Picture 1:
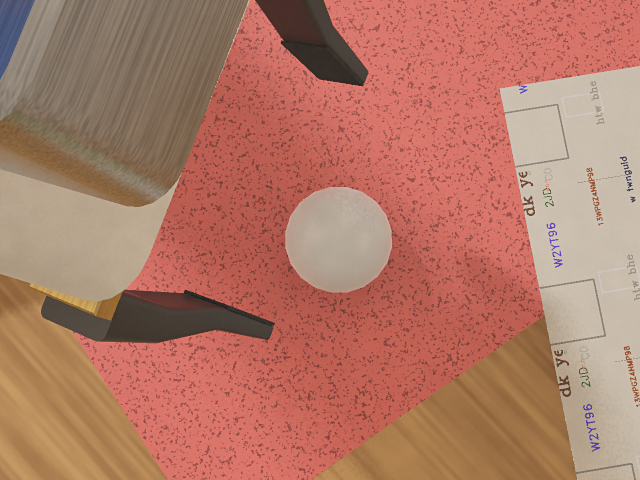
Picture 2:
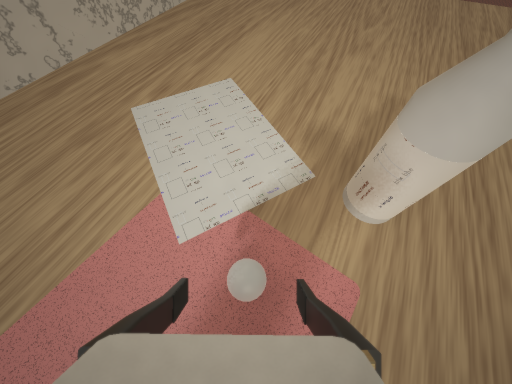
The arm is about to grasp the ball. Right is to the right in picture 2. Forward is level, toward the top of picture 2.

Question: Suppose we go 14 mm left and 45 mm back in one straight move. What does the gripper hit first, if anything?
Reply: Nothing
